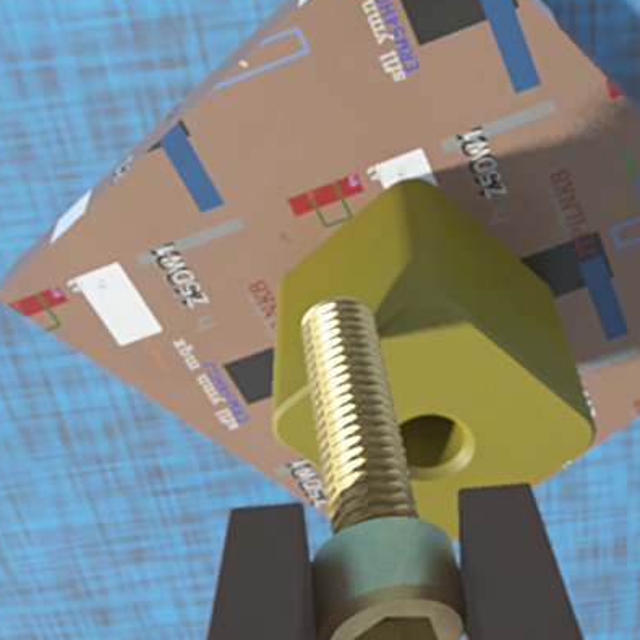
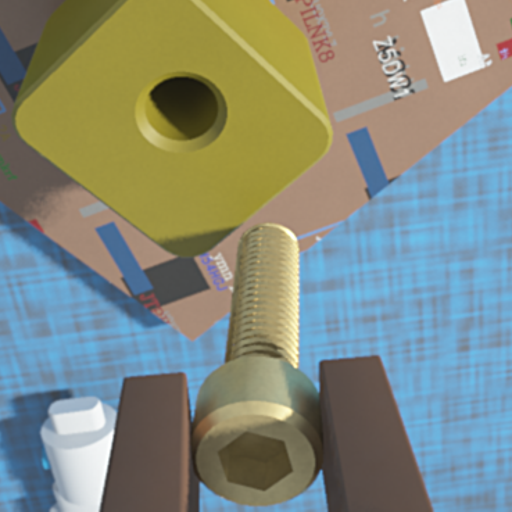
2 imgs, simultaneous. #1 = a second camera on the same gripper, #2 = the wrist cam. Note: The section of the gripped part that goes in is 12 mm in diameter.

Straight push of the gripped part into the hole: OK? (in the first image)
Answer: No. Tilt the gripped part's rear end 5° to the left and 6° nearer to the camera, pivoting on its tip. Move the gripped part 13.4 mm to the right and 30.6 mm further from the camera. Then push it straight in.
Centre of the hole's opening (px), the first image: (429, 448)
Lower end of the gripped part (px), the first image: (337, 322)
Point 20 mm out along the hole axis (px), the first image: (441, 538)
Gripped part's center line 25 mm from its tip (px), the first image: (360, 443)
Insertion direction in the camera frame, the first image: [-0.07, -0.51, 0.86]
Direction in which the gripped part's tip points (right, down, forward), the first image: [-0.17, -0.58, 0.80]
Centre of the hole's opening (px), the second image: (181, 113)
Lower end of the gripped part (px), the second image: (268, 248)
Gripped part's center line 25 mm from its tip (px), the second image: (263, 327)
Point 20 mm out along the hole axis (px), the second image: (179, 173)
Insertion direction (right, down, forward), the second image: [-0.07, -0.46, 0.89]
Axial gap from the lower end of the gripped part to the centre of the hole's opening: 0.9 mm
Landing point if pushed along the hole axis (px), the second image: (268, 245)
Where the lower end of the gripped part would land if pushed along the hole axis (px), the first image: (337, 319)
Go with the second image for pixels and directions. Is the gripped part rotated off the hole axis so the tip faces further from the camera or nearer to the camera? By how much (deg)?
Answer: Further, 5°
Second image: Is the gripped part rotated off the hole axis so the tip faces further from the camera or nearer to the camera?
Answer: Further
